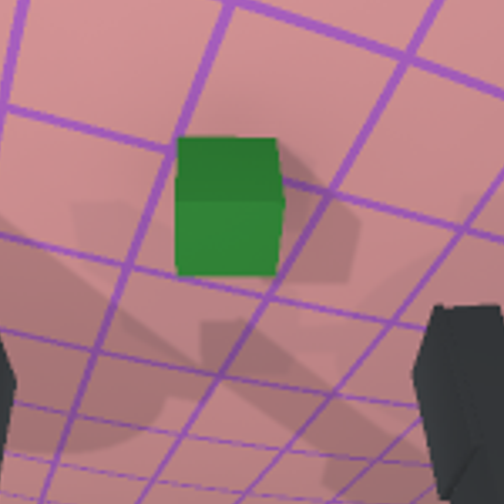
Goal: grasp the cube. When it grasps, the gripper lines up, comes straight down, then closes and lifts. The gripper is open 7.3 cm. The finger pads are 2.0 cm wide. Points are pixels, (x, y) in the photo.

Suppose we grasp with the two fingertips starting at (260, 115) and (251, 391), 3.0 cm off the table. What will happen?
The fingers miss it, and close on air.
